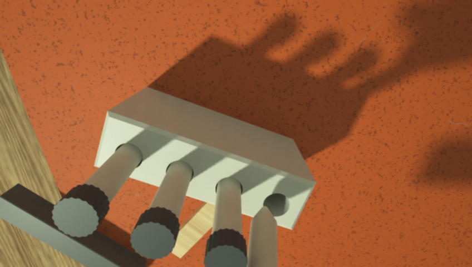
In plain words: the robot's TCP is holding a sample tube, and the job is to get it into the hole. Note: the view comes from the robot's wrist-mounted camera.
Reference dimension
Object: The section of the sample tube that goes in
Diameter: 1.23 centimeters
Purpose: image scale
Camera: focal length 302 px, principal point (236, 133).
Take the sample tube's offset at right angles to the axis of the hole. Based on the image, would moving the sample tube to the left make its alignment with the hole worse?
Yes

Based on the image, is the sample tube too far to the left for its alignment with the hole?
Yes

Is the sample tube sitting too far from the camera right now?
No

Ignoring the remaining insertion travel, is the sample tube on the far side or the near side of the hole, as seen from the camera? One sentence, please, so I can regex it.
It is on the near side.

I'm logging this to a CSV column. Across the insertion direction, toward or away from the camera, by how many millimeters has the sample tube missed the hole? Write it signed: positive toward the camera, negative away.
4.3

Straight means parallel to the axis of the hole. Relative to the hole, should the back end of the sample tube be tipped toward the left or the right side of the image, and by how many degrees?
Toward the right side, 8 degrees

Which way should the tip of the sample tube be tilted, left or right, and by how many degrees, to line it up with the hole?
Left, 8 degrees

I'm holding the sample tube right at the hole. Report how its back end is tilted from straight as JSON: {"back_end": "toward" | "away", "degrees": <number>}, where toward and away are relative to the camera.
{"back_end": "away", "degrees": 6}

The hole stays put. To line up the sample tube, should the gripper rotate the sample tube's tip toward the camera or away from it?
Rotate the tip 6° away from the camera.
